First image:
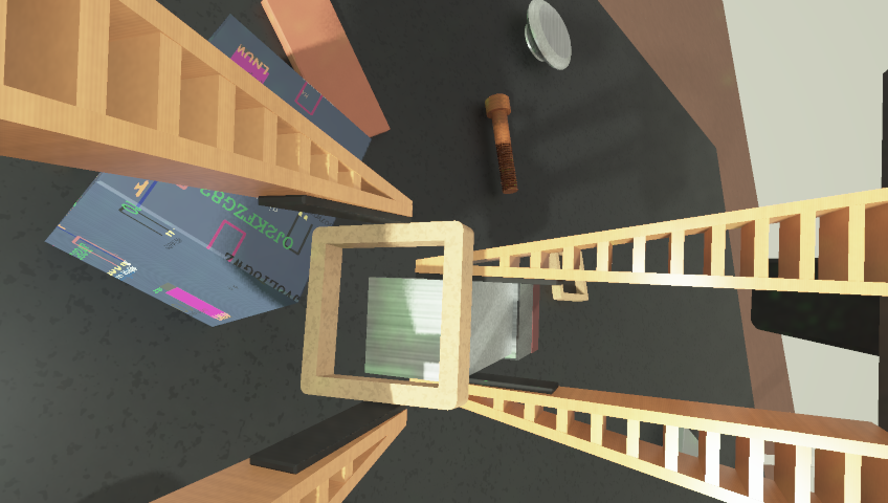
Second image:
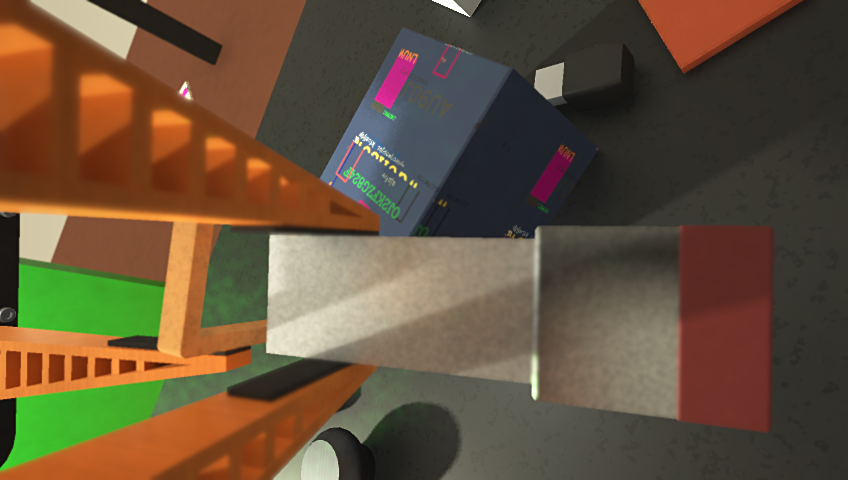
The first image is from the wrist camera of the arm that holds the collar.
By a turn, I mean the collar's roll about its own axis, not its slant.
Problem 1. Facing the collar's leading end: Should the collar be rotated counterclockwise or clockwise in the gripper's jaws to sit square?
counterclockwise

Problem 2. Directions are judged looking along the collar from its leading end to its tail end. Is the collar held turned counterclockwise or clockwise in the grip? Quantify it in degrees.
clockwise, 2°

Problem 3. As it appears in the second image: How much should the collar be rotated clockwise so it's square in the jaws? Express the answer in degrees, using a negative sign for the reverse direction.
-2
